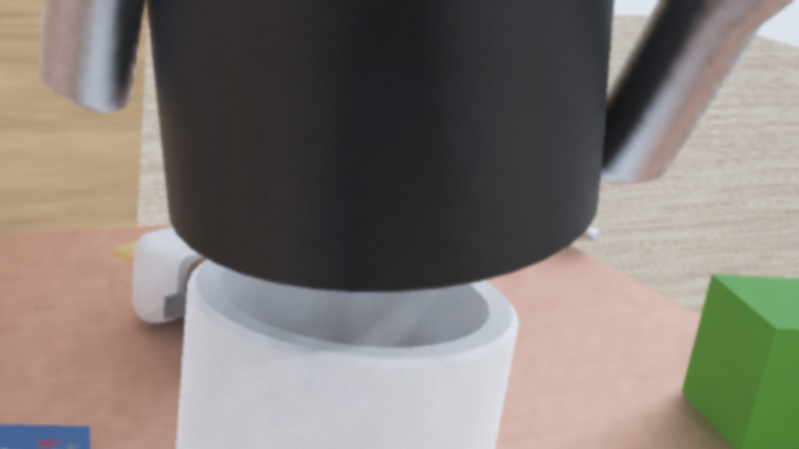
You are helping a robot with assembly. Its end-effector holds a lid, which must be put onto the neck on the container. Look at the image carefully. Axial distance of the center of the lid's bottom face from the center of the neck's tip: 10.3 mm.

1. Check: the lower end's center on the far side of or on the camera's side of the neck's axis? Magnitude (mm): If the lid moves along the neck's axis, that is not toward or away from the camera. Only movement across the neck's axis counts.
camera's side, 4.7 mm

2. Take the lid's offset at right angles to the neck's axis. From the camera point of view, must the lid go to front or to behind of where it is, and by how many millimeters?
To behind, 4.7 mm

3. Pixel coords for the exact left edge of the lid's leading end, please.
(172, 199)

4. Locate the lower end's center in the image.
(381, 199)

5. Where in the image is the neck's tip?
(354, 292)

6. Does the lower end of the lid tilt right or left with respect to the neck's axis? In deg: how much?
right, 8 degrees

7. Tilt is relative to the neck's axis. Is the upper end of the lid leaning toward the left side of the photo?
Yes

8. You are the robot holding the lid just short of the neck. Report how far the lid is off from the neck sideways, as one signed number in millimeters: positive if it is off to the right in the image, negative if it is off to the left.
+1.2 mm

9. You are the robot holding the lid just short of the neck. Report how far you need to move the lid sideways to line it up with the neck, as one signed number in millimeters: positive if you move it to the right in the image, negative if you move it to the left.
-1.2 mm

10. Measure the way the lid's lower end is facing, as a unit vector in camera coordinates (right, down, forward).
[0.04, 0.85, 0.52]

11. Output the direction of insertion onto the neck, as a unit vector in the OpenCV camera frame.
[-0.10, 0.89, 0.44]

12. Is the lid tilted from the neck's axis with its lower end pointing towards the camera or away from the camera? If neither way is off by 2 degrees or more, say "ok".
away

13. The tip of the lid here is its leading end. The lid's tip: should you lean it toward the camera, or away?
toward

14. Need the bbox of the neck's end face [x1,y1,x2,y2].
[195, 238, 512, 358]

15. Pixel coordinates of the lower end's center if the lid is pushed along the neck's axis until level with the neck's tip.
(365, 312)

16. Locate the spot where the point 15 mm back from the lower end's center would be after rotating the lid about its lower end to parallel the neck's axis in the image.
(406, 15)
